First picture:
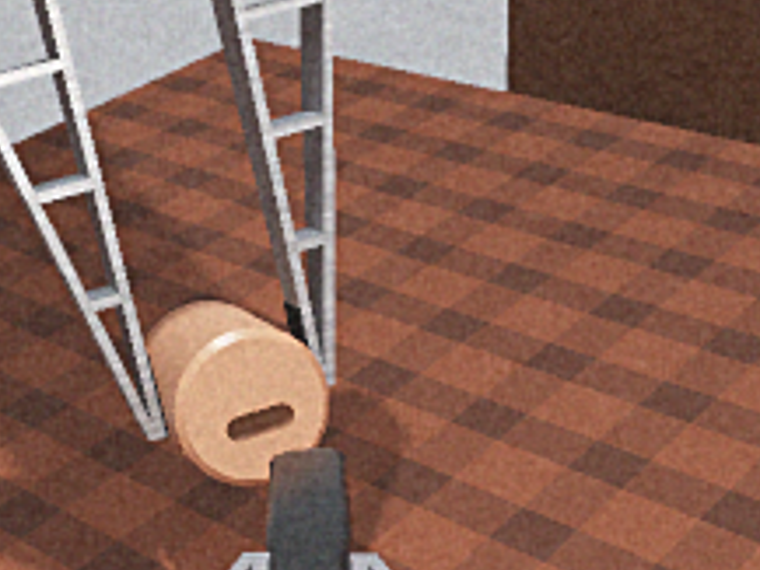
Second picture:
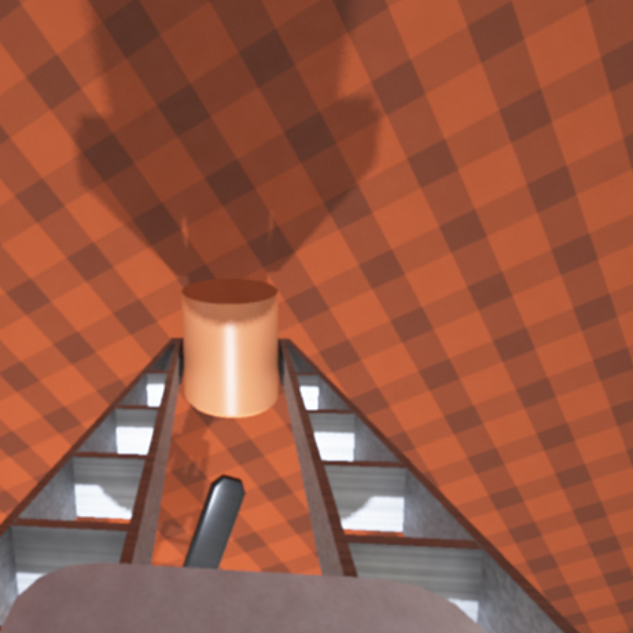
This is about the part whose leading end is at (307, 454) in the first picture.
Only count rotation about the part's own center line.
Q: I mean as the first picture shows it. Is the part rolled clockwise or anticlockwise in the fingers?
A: anticlockwise
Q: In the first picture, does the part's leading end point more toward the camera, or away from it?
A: away
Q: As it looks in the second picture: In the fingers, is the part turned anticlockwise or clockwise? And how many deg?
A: clockwise, 5.4°
